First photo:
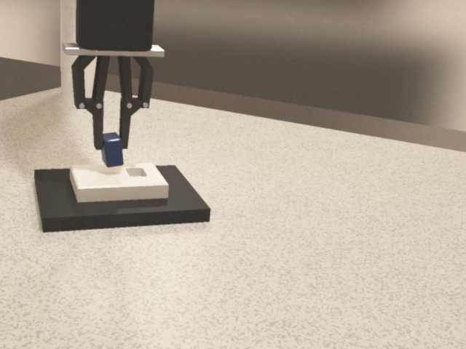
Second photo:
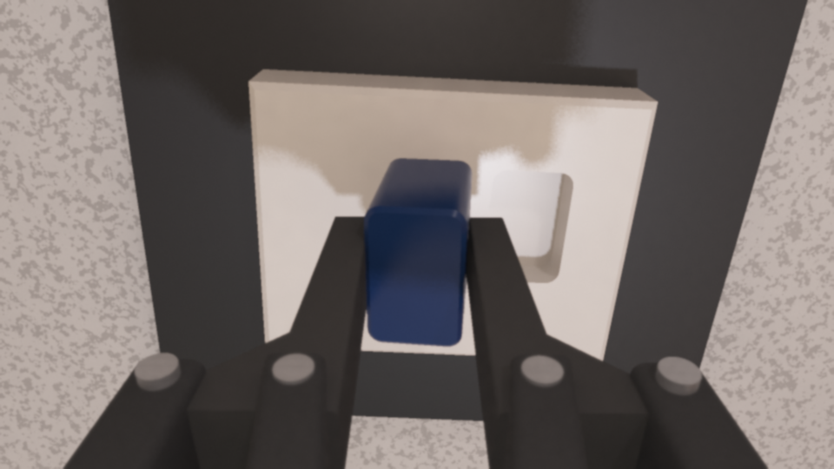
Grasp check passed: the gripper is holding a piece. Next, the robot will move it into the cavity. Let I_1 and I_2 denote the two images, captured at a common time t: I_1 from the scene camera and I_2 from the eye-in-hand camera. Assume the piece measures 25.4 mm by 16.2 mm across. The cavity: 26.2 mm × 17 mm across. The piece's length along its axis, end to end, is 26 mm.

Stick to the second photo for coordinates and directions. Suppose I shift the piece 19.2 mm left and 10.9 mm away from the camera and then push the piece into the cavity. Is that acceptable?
No. That move goes the wrong way. Tilt the piece's back end 6.0° right, pivoting on its leading end. Roll it 2.5° clockwise, as seen from its back end. Shift the piece 19.2 mm right and 10.9 mm away from the camera. Then slide it straight in.
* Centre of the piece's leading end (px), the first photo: (112, 162)
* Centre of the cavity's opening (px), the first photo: (136, 172)
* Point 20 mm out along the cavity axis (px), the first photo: (137, 152)
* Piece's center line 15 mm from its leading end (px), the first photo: (111, 147)
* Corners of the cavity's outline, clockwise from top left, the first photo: (124, 168), (142, 167), (148, 176), (130, 177)
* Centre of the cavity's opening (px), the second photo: (526, 229)
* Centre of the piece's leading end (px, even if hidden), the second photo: (429, 219)
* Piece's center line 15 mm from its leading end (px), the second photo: (421, 252)
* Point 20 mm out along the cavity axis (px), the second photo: (543, 273)
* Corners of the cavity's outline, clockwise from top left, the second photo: (493, 169), (575, 173), (557, 283), (481, 280)
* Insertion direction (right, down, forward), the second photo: [0.00, -0.42, 0.91]
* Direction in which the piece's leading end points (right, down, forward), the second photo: [0.11, -0.41, 0.90]
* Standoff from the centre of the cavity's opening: 8.6 mm
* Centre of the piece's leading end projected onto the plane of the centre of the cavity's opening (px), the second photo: (428, 202)
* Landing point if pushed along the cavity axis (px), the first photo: (112, 171)

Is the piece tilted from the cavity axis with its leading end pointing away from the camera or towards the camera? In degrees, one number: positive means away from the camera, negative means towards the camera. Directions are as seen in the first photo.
1.1

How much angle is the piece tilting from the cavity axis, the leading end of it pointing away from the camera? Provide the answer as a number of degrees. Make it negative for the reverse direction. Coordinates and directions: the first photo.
1.1

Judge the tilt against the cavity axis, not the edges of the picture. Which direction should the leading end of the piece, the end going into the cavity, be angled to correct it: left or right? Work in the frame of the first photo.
left

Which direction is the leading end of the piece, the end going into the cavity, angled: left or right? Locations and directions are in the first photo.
right
